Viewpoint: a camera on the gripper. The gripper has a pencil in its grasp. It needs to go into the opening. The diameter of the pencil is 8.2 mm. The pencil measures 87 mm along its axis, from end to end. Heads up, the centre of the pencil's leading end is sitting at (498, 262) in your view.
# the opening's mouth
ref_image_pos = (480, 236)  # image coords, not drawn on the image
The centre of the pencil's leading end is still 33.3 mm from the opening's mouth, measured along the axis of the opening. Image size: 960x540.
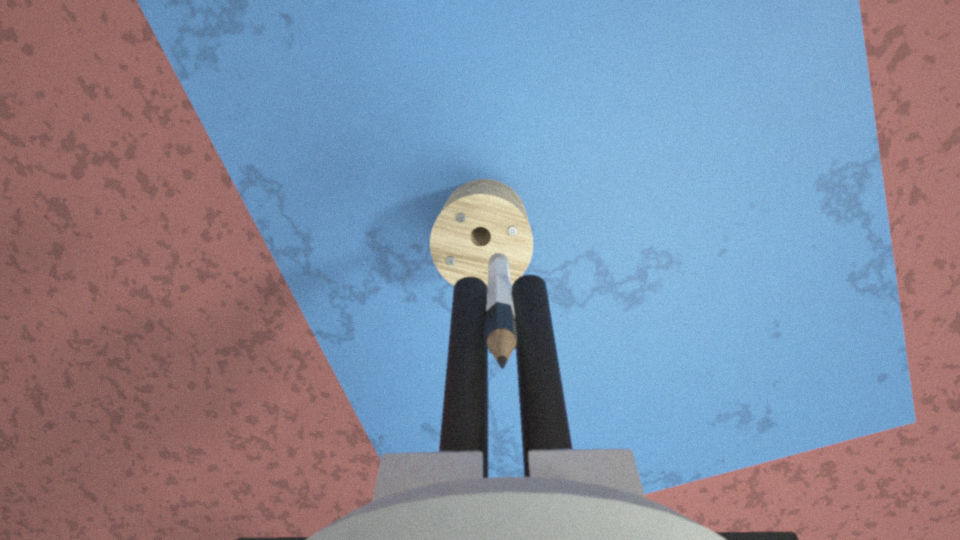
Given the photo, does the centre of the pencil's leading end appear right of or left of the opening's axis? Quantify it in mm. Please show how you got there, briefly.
Leading end at (498, 262), opening at (480, 236)
Gap along the axis ≈ 33.3 mm
Pushed straight in, it lands at (498, 240)
Its miss has a component of 18.2 px right
Scale that way ≈ 2.19 px/mm
Offset = 18.2 / 2.19 = 8.3 mm
Final answer: right, 8.3 mm
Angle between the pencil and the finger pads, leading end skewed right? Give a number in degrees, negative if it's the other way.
0
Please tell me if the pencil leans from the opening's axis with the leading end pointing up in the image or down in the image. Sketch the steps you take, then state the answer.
Leading end at (498, 262)
50 mm back along its center line: (500, 307)
If it were straight, that would be at (498, 313)
The difference has a component of 6.4 px up in the image
At about 3.16 px/mm, that's 6.4 / 3.16 = 2.0 mm
Its rear end leans asin(2.0 / 50) = 2° that way, so its leading end points down in the image
Final answer: down
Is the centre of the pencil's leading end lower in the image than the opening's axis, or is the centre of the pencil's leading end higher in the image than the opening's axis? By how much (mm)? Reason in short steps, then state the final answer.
Leading end at (498, 262), opening at (480, 236)
Gap along the axis ≈ 33.3 mm
Pushed straight in, it lands at (498, 240)
Its miss has a component of 3.5 px down in the image
Scale that way ≈ 2.12 px/mm
Offset = 3.5 / 2.12 = 1.7 mm
Final answer: lower, 1.7 mm
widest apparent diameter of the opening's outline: 21 px
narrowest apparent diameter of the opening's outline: 20 px
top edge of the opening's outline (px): (480, 226)
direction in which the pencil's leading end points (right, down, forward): [0.03, -0.27, 0.96]
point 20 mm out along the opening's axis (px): (478, 248)
